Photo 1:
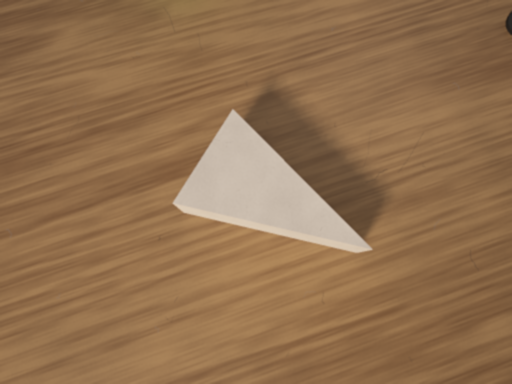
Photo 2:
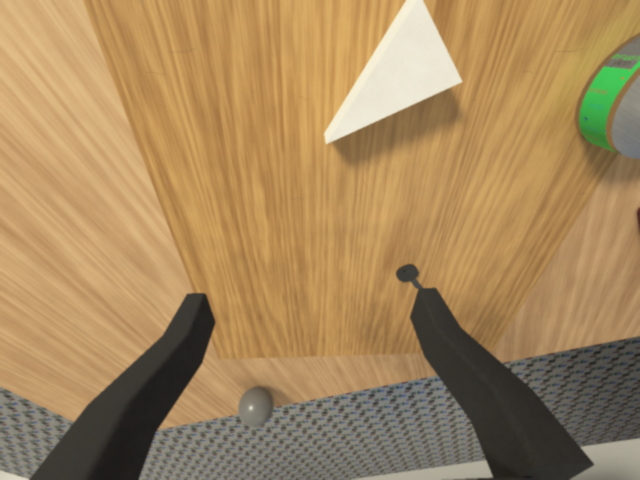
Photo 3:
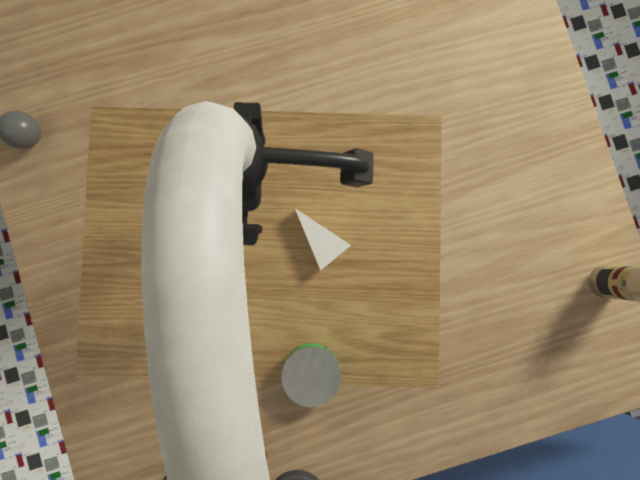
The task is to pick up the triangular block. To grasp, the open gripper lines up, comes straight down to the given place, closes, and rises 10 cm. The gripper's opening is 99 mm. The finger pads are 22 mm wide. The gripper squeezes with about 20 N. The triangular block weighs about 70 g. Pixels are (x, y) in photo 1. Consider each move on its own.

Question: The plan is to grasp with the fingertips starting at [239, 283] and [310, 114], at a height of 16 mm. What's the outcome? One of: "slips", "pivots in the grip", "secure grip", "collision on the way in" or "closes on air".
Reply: secure grip

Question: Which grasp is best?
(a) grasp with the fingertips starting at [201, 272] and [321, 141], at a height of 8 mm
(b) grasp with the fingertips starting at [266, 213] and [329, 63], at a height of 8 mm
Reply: (a)

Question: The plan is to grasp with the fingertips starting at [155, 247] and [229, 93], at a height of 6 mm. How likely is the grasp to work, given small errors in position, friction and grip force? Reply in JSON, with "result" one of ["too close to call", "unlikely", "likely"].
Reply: {"result": "too close to call"}
